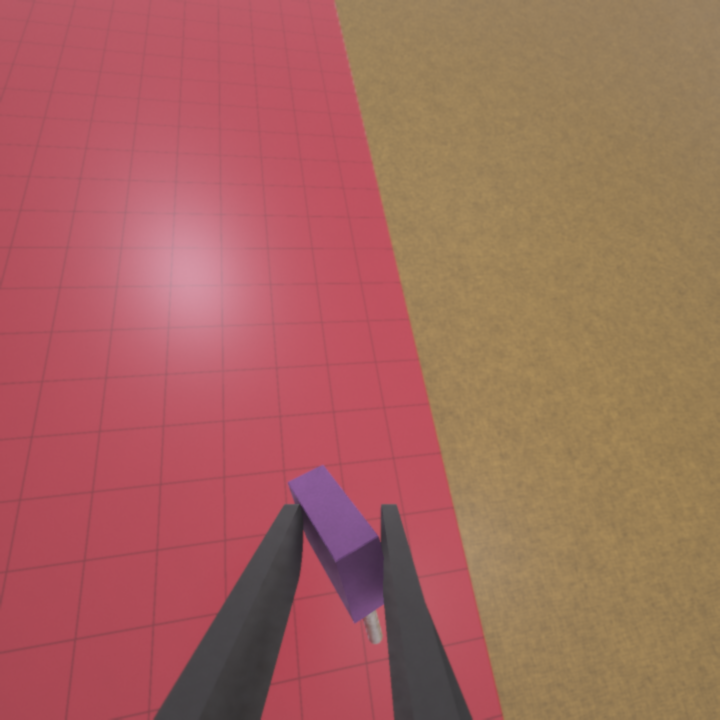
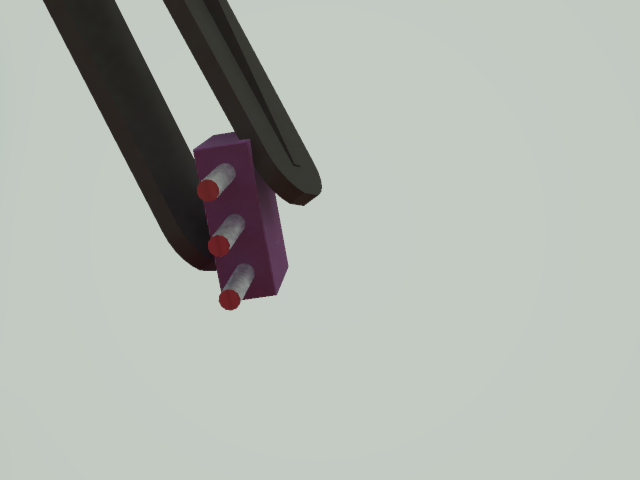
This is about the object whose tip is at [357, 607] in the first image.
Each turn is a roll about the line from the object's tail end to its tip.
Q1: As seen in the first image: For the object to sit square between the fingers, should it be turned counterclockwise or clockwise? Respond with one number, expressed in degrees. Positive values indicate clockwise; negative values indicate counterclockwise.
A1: 28.9
